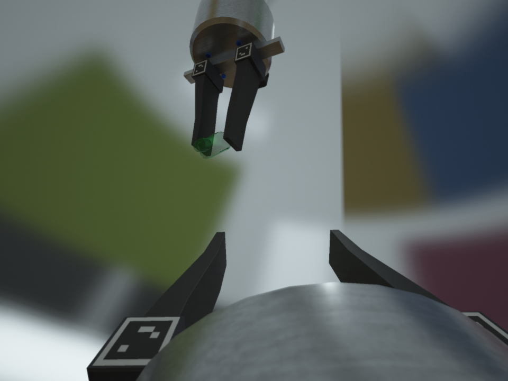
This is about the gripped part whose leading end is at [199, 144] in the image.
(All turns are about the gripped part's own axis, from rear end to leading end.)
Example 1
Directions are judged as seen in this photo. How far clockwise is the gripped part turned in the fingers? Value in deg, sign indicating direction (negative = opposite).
-14

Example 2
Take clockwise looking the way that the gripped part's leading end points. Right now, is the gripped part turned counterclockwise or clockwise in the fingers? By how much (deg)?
Clockwise, 14°

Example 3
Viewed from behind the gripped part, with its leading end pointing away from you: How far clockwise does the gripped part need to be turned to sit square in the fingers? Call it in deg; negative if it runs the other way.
-14
